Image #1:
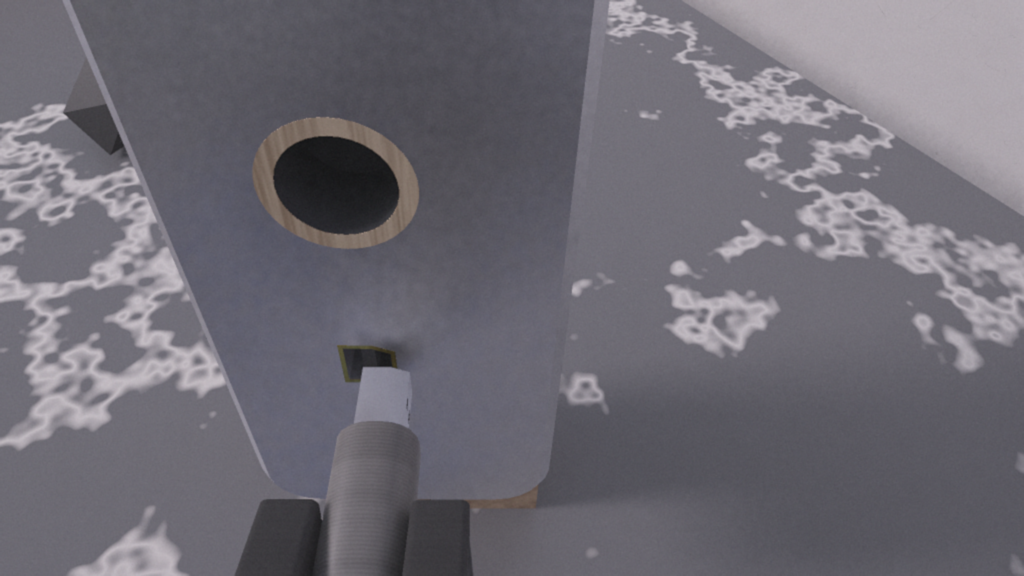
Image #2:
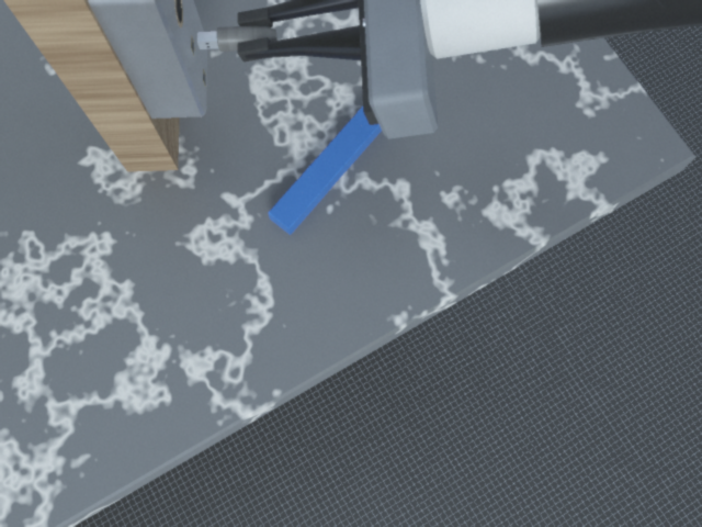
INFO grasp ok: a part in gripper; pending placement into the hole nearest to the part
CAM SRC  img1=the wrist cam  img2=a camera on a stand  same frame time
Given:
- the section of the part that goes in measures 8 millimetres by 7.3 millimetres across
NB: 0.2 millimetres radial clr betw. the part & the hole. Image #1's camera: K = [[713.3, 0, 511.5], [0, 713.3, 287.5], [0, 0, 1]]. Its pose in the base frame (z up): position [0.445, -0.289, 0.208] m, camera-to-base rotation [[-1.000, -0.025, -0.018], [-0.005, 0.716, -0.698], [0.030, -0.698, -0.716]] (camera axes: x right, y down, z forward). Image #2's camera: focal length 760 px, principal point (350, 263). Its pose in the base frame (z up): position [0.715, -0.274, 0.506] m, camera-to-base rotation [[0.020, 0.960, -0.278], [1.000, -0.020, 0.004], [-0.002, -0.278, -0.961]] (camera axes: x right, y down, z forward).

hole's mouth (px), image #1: (369, 364)
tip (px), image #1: (388, 381)
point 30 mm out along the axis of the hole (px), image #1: (341, 538)
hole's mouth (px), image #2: (192, 45)
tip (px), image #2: (198, 40)
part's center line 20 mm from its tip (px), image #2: (232, 38)
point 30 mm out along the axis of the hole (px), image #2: (243, 43)
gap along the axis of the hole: 3.1 mm
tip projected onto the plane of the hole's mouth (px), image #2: (192, 40)
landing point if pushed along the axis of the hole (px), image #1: (390, 366)

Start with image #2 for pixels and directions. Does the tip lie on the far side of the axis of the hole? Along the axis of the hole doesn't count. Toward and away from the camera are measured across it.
yes

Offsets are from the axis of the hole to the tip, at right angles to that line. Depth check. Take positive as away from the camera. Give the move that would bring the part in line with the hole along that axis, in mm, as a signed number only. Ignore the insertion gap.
-2.2
